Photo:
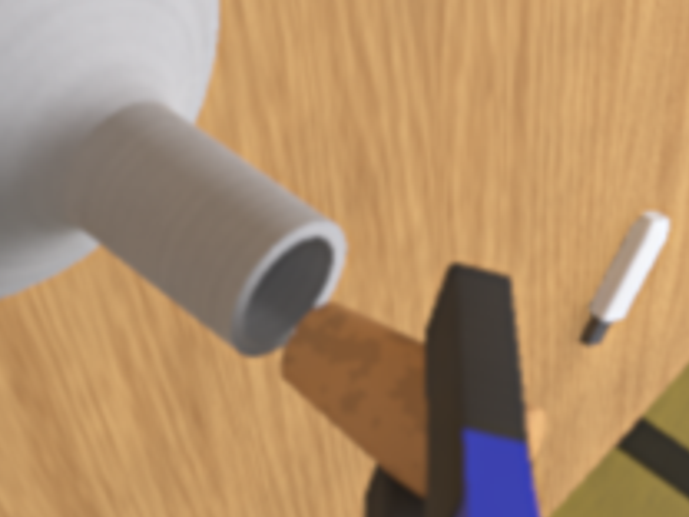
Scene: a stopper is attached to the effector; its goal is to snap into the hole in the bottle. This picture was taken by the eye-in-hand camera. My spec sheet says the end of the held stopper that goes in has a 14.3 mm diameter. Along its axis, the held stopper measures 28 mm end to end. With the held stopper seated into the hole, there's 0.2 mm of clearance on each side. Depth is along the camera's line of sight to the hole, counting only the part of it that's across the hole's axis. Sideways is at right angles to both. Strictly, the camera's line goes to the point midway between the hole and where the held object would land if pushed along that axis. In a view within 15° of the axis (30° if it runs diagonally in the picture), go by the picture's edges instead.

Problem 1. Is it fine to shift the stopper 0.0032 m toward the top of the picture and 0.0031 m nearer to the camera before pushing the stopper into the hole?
No. Swing the stopper's rear end 3° toward the bottom of the picture, pivoting on its tip. Then make that move, and guide it straight in.
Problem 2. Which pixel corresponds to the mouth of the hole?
(289,290)
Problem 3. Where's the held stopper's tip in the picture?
(311,341)
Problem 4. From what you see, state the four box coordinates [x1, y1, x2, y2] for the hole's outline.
[243, 236, 334, 344]
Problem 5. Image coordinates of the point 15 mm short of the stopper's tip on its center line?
(411,407)
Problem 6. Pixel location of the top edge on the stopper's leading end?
(338,303)
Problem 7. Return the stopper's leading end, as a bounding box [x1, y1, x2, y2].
[279, 301, 342, 382]
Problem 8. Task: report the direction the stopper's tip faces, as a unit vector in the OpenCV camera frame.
[-0.79, -0.47, 0.39]
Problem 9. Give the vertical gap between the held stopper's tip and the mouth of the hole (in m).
0.0047 m
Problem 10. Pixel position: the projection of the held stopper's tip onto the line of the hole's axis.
(319,312)
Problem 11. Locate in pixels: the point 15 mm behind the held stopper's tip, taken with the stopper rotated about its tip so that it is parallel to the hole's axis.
(407,414)
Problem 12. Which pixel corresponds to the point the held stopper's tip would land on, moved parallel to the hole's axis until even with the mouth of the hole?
(283,320)
